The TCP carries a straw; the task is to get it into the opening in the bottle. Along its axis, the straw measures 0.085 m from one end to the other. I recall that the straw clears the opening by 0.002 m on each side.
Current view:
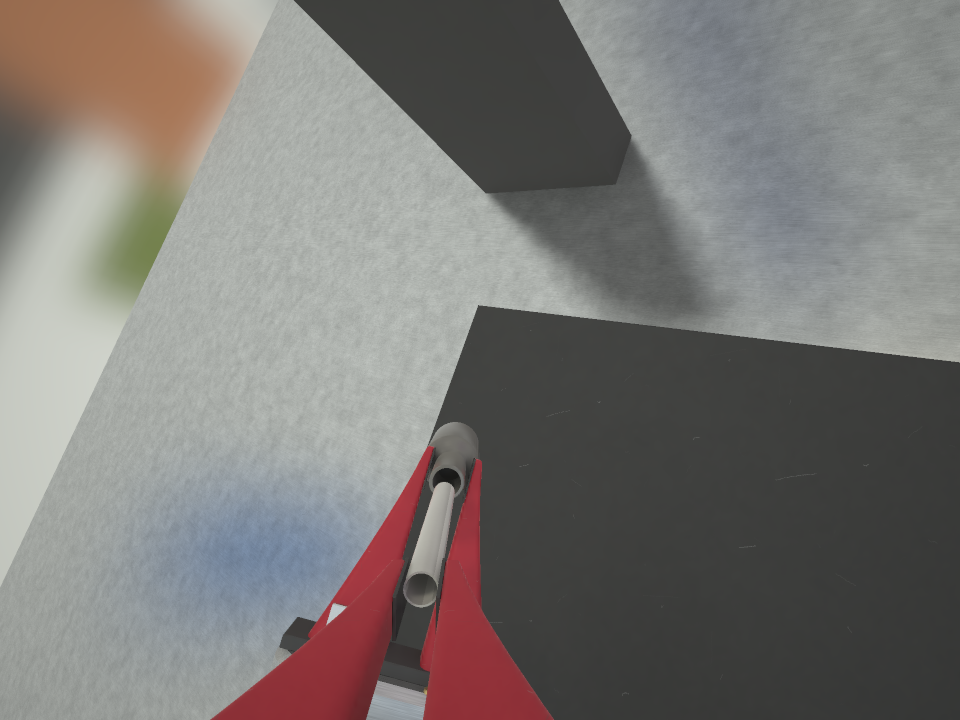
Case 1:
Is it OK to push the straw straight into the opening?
Yes. It's lined up and straight, so push it straight in.
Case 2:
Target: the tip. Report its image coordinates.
(444, 492)
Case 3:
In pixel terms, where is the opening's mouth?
(446, 482)
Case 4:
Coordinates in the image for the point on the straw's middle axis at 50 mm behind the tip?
(433, 536)
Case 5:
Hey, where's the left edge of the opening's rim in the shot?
(432, 482)
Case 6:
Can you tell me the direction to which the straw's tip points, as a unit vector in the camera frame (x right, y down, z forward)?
[-0.01, 0.00, 1.00]
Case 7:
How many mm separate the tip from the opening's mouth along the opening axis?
Hard to tell when looking along the axis: roughly 3 to 26 mm. A side view would settle it.
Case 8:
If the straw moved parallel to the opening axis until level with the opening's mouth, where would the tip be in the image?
(446, 482)
